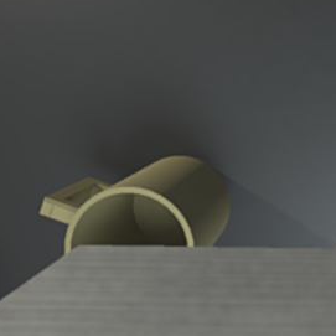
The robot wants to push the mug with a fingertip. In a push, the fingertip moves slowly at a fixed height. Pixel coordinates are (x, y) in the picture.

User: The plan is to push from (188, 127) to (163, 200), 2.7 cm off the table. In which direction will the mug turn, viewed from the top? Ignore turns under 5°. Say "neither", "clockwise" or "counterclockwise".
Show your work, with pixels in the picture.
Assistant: In the picture, it goes mostly down.
The center of mass is at (155, 218). Projected to the push's height, it's at (158, 215).
The push's line passes through the center of mass.
Pushing down, through the center of mass, slides it with almost no turn.
Answer: neither
